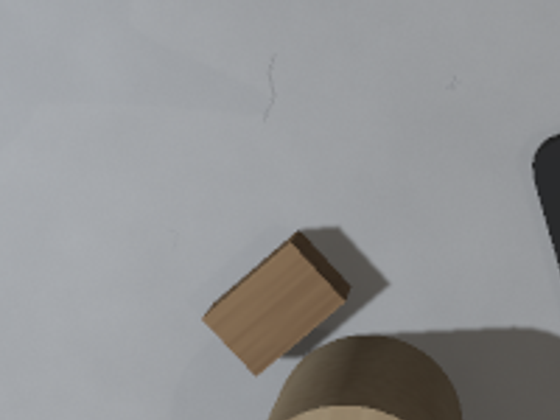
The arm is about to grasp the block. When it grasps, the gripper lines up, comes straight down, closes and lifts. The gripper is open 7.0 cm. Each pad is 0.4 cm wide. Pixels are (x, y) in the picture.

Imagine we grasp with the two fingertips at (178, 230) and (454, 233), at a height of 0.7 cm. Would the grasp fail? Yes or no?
Yes
